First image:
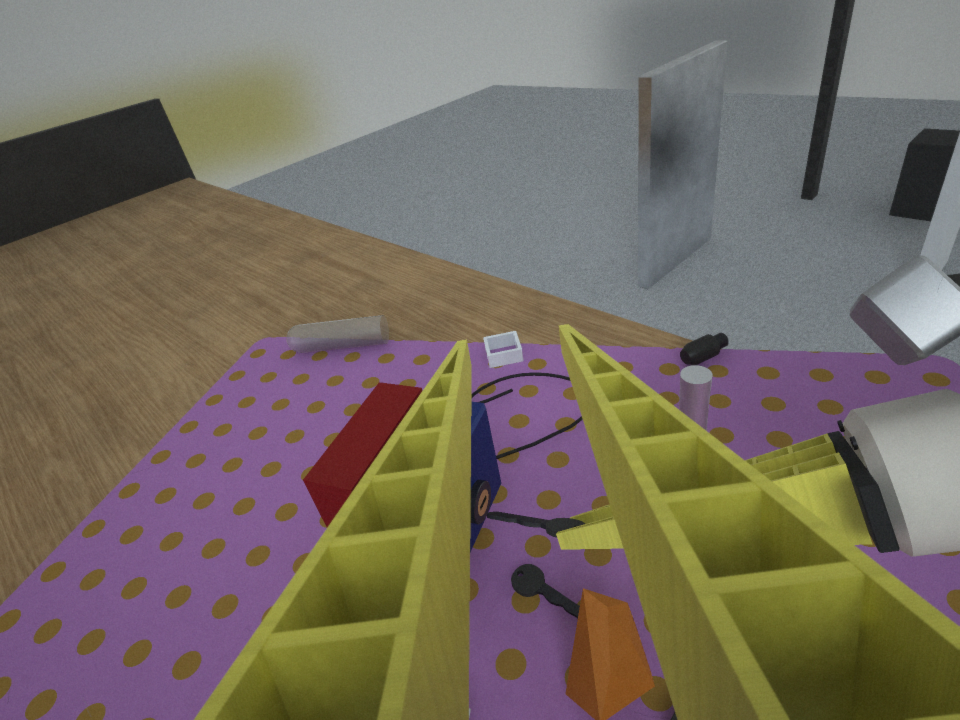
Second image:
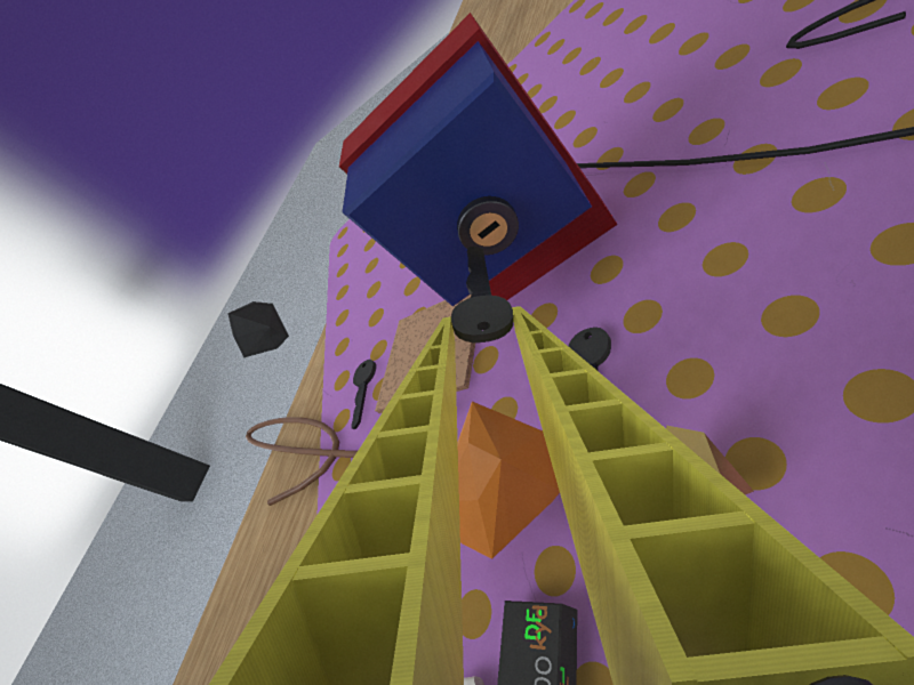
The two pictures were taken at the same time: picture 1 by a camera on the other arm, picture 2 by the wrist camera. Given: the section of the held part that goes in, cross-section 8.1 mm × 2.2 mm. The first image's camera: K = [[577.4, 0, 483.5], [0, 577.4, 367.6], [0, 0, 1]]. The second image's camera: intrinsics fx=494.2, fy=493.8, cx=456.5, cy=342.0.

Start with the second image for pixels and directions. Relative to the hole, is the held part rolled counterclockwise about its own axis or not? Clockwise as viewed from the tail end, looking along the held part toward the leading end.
no
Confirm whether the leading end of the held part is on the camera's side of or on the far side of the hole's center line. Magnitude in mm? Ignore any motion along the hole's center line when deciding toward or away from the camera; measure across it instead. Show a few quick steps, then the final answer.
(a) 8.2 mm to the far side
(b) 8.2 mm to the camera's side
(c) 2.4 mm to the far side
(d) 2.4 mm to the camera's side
The second image: leading end at [471, 249], hole at [488, 229]
The first image: leading end at [488, 515], hole at [483, 502]
Let g be the gap along the axis, d the offset away from the second image's camera, and s the offset to the right in the second image
s ≈ -7.7 mm
In the second image it looks 5.0 mm out along the axis: 0.53 g + 0.85 d + 0.03 s = 5.0
In the first image it looks 3.7 mm out along the axis: 0.94 g + 0.16 d + 0.31 s = 3.7
Solving: g = 6.1 mm, d = 2.4 mm
So: c
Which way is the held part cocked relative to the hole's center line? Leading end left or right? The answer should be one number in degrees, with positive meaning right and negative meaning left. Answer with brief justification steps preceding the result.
Leading end at [471, 249]
50 mm back along its center line: [484, 335]
If it were straight, that would be at [491, 341]
The difference has a component of 5.1 px left
At about 3.36 px/mm, that's 5.1 / 3.36 = 1.5 mm
Its tail end leans asin(1.5 / 50) = 2° that way, so its leading end points right
So: 2
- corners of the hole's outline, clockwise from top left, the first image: [485, 494], [486, 498], [480, 510], [479, 507]
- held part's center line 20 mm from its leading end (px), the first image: [524, 521]
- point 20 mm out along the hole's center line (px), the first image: [518, 509]
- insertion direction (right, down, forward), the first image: [-0.92, -0.10, 0.38]
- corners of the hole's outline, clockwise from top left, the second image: [477, 234], [495, 220], [500, 225], [481, 239]
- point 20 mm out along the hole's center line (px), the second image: [496, 260]
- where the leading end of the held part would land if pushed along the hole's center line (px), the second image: [470, 240]
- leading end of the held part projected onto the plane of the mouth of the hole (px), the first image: [477, 512]
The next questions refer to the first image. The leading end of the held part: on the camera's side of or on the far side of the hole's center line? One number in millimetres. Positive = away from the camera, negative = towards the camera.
-5.8
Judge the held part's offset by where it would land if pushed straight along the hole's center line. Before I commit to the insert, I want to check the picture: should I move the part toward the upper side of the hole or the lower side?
Move it toward the upper side in the picture.
